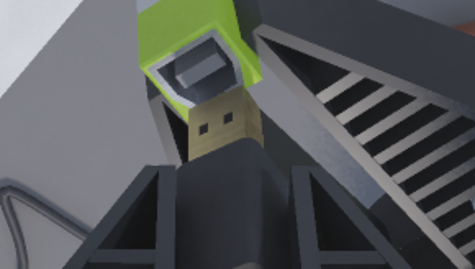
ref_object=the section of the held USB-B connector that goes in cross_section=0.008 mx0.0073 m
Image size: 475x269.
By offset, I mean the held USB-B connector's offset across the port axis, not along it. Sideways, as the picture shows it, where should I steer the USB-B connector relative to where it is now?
Further left

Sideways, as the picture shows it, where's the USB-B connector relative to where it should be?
Too far right

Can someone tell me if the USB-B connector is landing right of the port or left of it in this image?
It's landing right of it.

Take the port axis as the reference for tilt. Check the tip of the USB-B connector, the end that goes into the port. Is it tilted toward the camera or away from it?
Toward the camera

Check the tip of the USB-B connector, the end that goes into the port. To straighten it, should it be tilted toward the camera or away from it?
Away from it

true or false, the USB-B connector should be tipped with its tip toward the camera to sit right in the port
false

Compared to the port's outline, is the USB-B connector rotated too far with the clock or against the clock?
with

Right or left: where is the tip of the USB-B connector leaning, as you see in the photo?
right

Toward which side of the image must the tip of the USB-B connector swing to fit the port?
Left

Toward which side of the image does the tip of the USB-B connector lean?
Right

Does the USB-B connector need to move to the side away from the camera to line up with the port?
No
